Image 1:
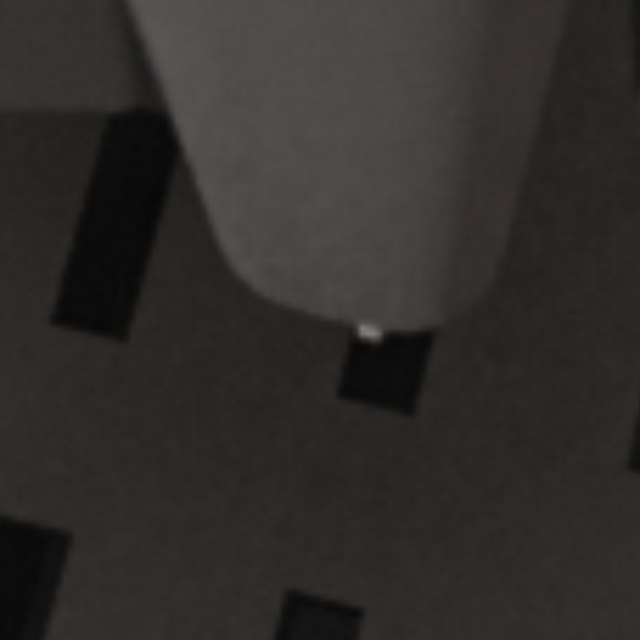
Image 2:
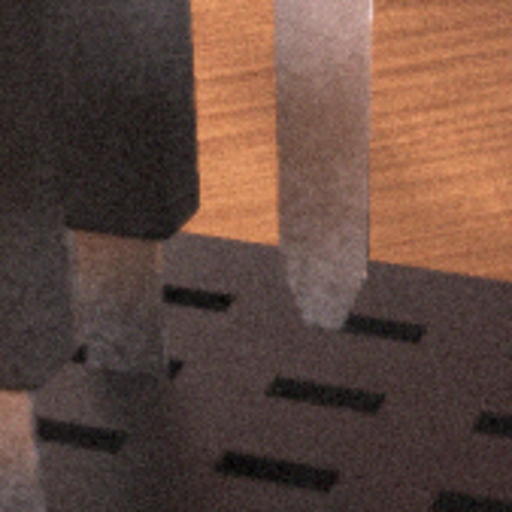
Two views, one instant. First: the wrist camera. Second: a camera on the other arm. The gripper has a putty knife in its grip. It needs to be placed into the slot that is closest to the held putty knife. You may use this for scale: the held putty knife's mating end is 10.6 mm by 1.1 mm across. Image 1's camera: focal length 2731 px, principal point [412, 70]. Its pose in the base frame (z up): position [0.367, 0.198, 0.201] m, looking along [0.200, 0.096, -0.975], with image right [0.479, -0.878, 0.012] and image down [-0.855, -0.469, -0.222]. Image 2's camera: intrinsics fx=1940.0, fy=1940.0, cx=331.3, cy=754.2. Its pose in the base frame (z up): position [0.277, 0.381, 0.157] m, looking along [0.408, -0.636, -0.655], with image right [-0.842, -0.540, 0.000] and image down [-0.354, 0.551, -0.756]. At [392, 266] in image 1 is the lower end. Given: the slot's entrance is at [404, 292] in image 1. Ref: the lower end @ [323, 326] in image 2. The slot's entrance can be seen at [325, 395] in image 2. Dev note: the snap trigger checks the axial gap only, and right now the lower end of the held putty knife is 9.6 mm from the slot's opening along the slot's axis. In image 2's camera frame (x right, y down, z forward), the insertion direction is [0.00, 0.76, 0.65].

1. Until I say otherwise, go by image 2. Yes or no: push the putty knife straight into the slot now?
Yes. It's lined up and straight, so guide it straight in.
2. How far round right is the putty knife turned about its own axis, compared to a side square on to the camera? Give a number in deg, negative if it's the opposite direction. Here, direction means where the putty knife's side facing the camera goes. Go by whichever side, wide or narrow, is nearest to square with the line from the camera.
-18.6
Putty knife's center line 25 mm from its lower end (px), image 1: [394, 188]
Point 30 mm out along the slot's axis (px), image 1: [409, 207]
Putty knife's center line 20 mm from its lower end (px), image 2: [323, 164]
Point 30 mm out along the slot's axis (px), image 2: [324, 158]
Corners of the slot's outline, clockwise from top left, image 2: [276, 376], [387, 394], [375, 414], [262, 395]
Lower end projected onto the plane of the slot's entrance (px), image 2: [324, 398]
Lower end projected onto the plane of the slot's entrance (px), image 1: [392, 290]
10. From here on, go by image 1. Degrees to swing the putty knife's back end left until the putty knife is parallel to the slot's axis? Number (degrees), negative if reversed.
-0.2
